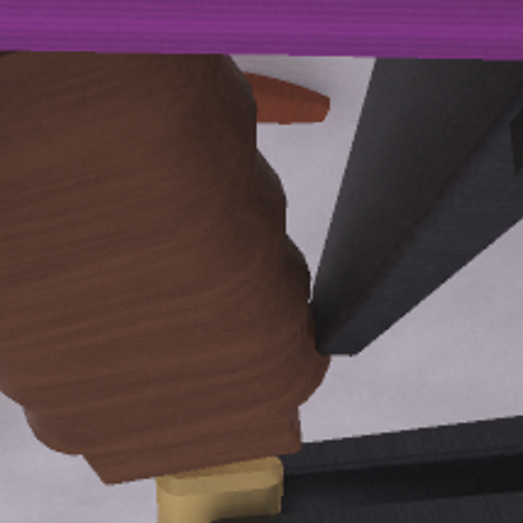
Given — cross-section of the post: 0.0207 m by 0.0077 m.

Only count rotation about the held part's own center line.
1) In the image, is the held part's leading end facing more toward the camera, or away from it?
away
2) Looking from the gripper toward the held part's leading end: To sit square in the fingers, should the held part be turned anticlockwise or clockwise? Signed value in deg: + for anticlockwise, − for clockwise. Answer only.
-1
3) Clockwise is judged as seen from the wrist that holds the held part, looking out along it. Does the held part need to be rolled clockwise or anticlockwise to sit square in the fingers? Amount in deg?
1° clockwise
